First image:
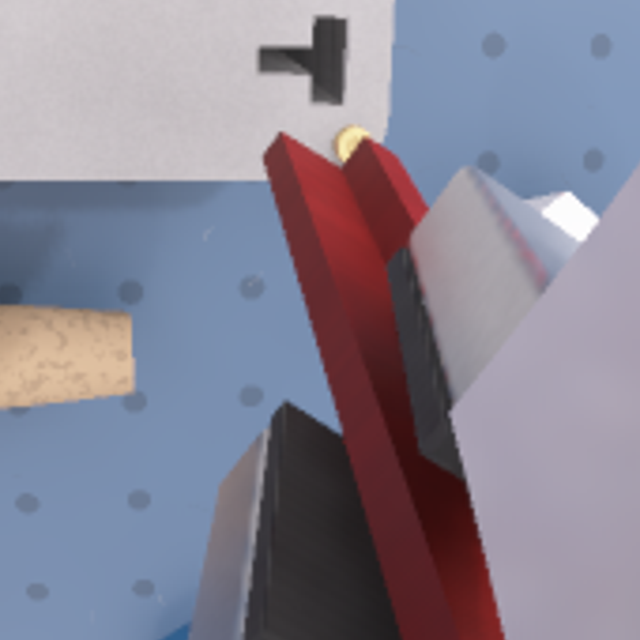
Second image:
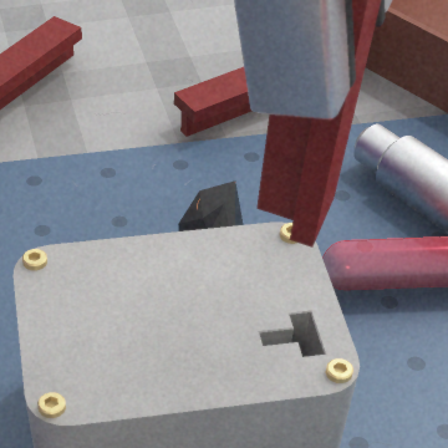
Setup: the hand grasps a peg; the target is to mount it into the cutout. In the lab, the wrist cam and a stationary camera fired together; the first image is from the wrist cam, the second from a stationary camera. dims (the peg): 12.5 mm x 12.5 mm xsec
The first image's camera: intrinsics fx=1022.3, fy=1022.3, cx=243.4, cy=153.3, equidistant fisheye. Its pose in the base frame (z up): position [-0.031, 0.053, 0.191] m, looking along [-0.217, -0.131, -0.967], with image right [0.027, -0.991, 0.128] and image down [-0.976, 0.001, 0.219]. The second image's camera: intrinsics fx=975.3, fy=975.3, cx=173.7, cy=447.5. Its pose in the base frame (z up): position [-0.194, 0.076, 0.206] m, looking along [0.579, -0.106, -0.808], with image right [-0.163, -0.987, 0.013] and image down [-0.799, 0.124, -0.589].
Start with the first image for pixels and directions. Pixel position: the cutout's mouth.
(302, 61)

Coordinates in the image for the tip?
(318, 172)

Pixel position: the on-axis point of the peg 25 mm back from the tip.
(364, 285)

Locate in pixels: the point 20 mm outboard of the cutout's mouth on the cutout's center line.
(330, 81)

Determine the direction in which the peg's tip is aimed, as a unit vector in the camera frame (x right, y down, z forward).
[-0.10, -0.38, 0.92]

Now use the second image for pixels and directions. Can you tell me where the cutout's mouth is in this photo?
(289, 335)

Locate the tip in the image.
(291, 212)

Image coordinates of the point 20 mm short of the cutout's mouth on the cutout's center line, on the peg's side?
(299, 270)

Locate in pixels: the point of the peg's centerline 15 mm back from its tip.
(302, 154)

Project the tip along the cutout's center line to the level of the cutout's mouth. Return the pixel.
(270, 360)

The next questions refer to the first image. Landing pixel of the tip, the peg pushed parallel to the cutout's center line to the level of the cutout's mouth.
(262, 105)

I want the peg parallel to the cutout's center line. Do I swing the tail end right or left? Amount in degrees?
Right, 1.8°

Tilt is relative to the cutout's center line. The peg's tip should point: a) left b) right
a

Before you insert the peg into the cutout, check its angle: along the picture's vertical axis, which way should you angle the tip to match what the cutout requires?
Down

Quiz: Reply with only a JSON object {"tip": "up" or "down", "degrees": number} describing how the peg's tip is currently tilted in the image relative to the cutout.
{"tip": "up", "degrees": 9.5}

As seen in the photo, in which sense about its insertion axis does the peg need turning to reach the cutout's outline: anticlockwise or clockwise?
anticlockwise

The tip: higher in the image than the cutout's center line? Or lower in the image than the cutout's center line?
Lower

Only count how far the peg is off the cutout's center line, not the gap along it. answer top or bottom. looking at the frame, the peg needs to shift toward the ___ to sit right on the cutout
top

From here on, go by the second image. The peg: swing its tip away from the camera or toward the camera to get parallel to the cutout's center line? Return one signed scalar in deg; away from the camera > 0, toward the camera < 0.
-9.5
